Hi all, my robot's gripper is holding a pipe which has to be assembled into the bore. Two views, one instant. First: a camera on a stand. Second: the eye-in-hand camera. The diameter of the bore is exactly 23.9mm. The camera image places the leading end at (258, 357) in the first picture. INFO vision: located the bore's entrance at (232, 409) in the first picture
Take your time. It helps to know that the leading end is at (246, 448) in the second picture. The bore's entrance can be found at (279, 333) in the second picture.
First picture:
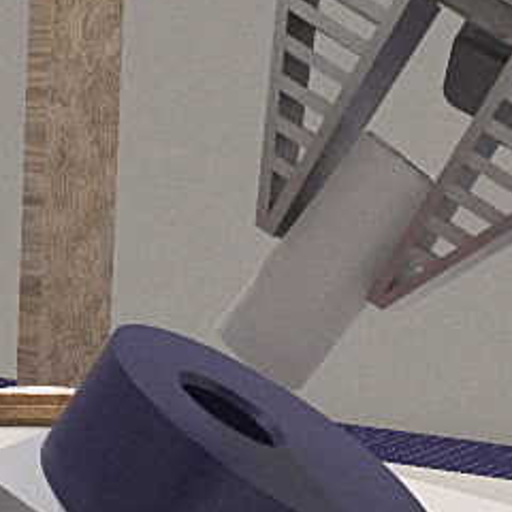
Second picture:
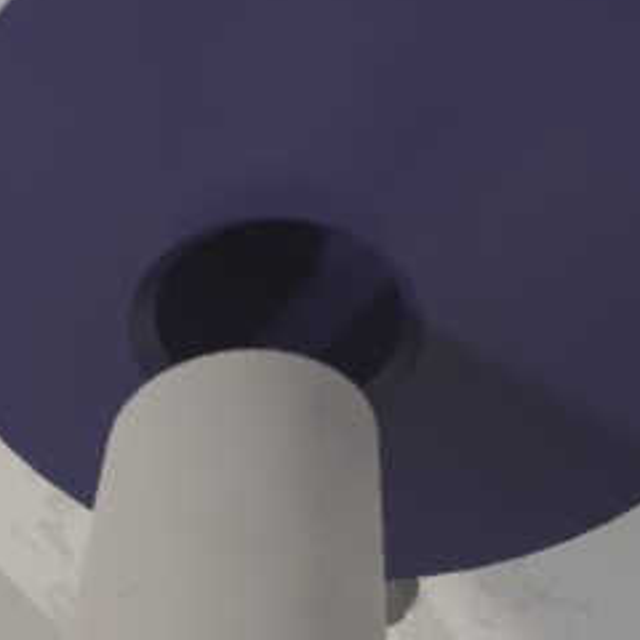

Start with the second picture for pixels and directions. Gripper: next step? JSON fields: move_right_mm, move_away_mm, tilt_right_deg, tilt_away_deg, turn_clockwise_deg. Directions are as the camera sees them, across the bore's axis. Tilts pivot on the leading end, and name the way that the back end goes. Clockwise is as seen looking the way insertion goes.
{"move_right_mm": 1.1, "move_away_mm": -1.5, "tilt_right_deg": -4, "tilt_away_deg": 0, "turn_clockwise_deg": 0}
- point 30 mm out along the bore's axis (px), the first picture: (309, 294)
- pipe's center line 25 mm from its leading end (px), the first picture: (330, 264)
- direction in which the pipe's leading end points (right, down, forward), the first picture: [-0.61, 0.77, 0.20]
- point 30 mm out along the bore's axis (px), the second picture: (230, 620)
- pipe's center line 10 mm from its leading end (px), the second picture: (238, 548)
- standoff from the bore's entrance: 12.8 mm
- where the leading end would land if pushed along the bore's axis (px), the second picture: (265, 344)
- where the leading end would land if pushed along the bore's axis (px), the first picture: (225, 406)
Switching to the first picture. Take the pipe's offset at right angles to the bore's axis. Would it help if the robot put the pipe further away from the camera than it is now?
Yes
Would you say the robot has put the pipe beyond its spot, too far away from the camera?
No
